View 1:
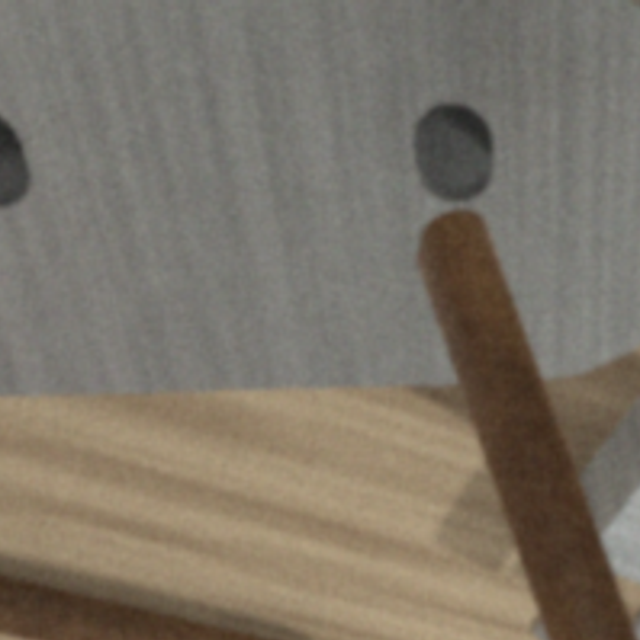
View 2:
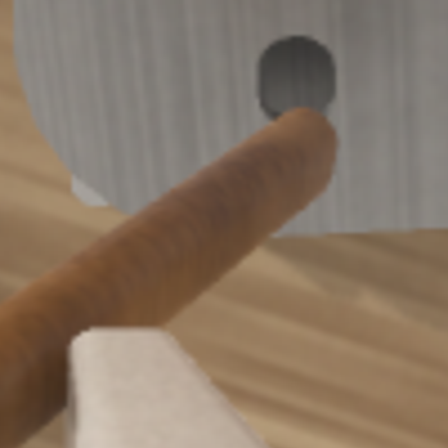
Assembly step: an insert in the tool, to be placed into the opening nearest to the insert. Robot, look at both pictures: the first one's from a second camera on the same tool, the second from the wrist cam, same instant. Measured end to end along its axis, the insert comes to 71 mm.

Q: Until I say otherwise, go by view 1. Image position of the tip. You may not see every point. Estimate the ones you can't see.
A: (452, 245)
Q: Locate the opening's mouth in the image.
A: (453, 154)
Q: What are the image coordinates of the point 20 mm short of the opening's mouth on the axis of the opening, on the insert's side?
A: (469, 291)
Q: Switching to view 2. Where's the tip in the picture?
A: (301, 155)
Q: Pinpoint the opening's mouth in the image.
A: (296, 83)
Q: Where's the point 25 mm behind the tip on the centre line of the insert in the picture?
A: (207, 225)
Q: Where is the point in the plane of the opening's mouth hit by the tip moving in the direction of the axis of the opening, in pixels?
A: (308, 84)
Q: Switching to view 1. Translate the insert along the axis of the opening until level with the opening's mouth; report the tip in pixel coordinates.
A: (442, 152)
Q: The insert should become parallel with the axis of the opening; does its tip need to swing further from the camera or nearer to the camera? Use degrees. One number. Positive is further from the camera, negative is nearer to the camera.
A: 16
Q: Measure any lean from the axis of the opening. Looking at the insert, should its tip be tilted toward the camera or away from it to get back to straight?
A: away
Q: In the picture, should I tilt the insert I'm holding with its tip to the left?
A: No
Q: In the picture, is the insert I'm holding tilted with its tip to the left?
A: Yes
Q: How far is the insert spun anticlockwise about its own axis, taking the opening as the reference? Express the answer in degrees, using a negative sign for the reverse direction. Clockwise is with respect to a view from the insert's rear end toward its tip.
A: -10
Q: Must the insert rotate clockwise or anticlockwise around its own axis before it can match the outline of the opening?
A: anticlockwise
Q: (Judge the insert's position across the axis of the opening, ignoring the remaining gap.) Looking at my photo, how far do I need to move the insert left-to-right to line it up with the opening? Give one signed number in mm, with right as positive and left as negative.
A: +1.0 mm
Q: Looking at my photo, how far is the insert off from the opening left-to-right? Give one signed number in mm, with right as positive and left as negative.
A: -1.0 mm
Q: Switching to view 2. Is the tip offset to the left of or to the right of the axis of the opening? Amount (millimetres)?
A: right, 1.1 mm
